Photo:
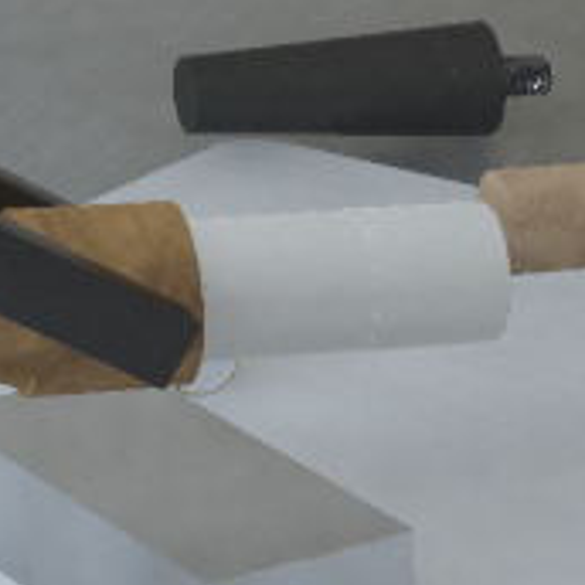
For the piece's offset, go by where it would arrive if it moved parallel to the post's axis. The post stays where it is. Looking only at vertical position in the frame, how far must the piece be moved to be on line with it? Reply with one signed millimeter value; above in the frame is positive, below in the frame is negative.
+8 mm
